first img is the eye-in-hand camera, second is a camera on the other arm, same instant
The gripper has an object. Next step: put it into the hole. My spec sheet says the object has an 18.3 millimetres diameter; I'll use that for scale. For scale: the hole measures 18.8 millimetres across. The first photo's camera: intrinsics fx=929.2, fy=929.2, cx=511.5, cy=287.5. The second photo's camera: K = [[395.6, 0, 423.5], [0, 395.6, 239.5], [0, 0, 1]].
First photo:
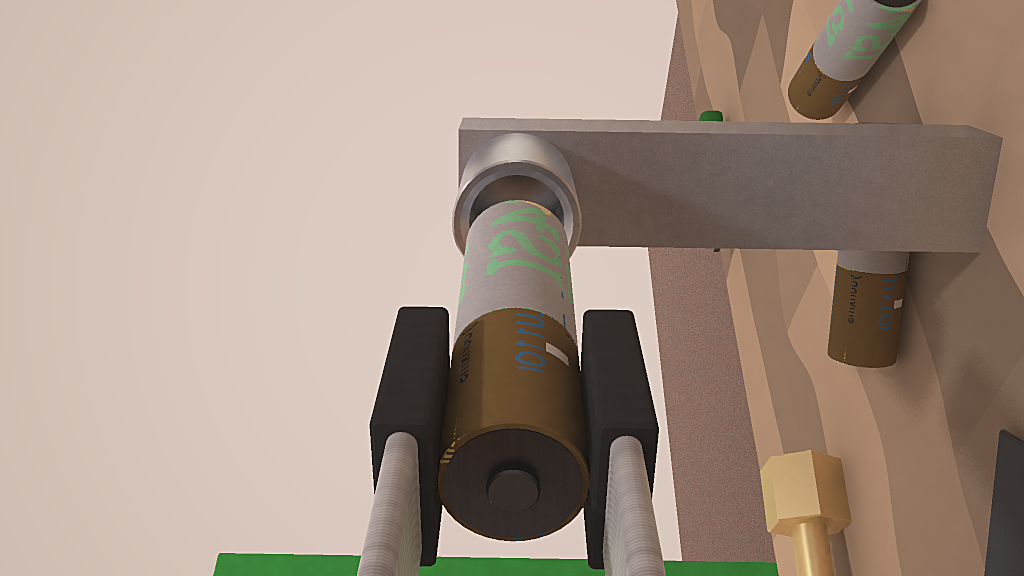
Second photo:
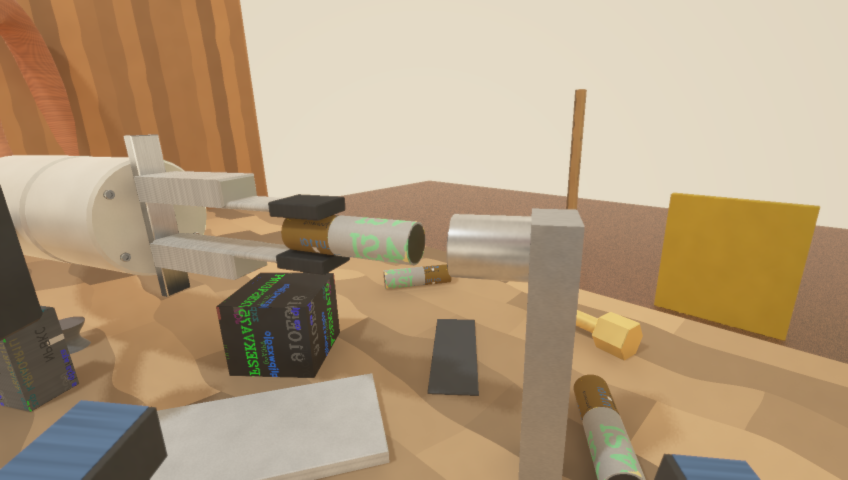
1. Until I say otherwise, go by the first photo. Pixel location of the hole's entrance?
(516, 224)

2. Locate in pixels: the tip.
(517, 246)

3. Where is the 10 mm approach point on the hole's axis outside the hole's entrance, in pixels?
(516, 238)

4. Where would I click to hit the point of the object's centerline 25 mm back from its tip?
(515, 316)

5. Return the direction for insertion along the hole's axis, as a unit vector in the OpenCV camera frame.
[0.01, -0.33, 0.94]

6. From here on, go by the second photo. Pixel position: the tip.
(417, 243)

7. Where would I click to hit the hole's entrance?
(452, 245)

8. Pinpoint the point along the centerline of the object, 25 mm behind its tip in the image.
(365, 238)

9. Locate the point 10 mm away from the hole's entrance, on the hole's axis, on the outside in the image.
(428, 244)

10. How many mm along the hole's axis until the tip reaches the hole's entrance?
15 mm

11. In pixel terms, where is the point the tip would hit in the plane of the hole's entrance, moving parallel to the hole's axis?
(452, 245)

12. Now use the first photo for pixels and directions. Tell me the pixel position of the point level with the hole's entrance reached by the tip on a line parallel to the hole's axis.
(517, 224)

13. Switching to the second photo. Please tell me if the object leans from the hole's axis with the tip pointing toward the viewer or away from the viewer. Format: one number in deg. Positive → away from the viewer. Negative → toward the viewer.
-9

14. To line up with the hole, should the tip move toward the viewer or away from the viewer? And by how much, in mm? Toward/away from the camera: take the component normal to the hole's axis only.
0 mm

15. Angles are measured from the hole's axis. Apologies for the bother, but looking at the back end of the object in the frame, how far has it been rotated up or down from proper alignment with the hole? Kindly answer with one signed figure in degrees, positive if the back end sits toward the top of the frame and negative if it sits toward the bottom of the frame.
+3°

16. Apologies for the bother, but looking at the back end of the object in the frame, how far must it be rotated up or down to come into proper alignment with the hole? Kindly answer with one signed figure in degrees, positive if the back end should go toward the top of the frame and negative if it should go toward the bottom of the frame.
-3°
